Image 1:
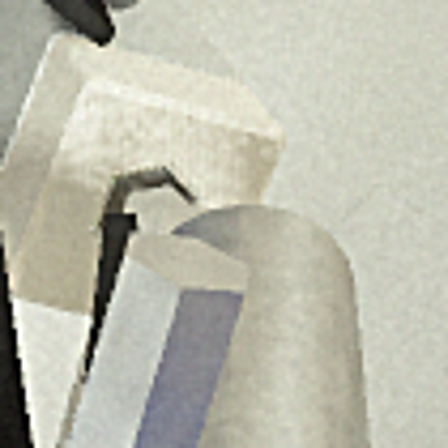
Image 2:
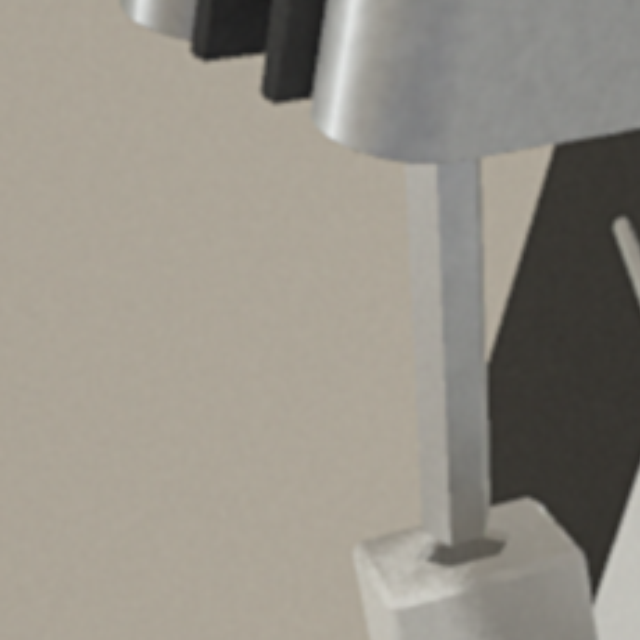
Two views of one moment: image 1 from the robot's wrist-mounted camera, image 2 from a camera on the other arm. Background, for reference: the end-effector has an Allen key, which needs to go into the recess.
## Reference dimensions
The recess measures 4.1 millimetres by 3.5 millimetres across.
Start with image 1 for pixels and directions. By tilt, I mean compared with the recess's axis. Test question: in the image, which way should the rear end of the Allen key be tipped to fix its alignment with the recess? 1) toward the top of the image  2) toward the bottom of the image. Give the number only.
2
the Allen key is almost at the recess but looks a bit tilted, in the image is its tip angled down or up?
its tip is angled down.
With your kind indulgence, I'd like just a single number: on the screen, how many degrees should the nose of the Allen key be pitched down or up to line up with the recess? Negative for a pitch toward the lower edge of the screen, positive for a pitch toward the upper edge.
+5°
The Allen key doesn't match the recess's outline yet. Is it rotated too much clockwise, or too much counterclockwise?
It's rotated too much counterclockwise.
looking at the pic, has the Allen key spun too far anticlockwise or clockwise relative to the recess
anticlockwise
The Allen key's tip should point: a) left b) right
a
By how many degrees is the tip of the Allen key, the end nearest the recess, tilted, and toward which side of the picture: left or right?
20° to the right
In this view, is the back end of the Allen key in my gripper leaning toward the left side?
Yes
